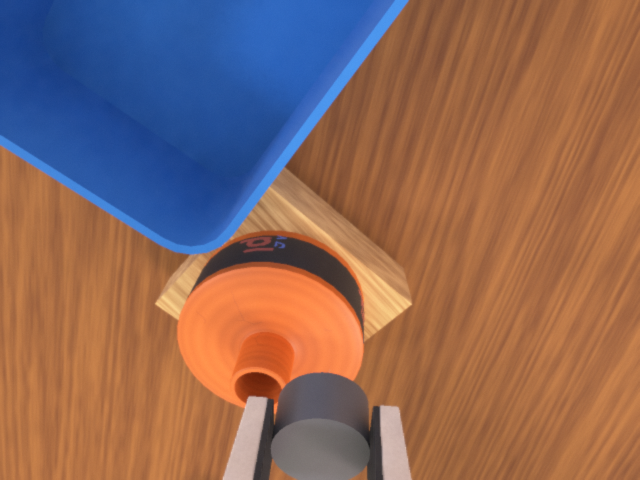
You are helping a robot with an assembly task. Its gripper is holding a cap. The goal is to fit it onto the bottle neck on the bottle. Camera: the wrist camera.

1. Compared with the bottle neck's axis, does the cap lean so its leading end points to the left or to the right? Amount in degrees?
Left, 2.0 degrees
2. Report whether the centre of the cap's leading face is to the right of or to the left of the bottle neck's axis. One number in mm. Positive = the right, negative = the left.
+19
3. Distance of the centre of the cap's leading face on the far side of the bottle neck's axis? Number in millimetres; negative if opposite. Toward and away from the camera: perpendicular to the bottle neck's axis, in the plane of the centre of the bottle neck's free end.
-16
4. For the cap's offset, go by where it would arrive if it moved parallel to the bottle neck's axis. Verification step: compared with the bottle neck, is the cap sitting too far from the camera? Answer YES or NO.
NO
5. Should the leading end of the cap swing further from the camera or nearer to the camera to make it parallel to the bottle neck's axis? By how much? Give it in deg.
Further, 1.1 degrees
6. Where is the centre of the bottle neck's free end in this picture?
[258, 390]
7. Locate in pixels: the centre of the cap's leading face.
[323, 404]
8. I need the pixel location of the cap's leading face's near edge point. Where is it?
[331, 372]
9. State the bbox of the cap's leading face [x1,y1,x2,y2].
[278, 371, 368, 434]
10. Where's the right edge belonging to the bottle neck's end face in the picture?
[287, 395]
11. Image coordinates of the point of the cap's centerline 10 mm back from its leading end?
[321, 436]
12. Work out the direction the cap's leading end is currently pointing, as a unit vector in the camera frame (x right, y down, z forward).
[0.05, -0.51, 0.86]
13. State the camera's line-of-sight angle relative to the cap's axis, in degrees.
47.9 degrees
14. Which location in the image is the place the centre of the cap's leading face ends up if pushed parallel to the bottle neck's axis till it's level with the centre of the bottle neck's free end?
[328, 361]
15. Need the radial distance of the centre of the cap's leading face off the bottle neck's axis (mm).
25 mm
